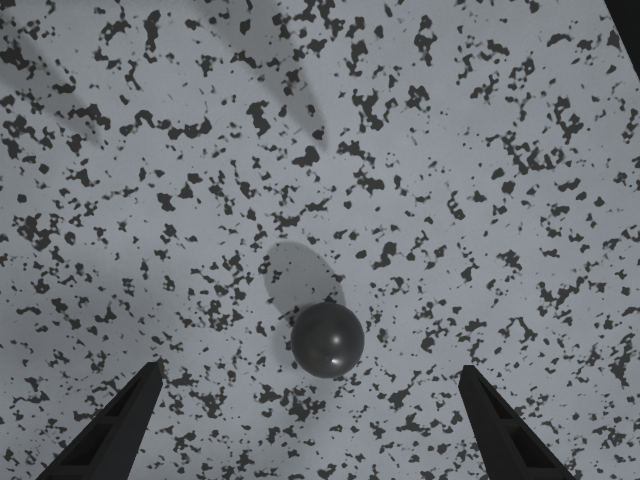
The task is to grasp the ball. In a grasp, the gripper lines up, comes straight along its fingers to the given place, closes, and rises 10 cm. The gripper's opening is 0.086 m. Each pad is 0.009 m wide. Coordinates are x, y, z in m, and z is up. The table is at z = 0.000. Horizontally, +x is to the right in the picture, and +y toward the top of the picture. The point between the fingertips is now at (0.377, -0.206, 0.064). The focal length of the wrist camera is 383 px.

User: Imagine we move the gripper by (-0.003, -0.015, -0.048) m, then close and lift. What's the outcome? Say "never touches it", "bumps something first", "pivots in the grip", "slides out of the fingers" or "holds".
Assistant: holds
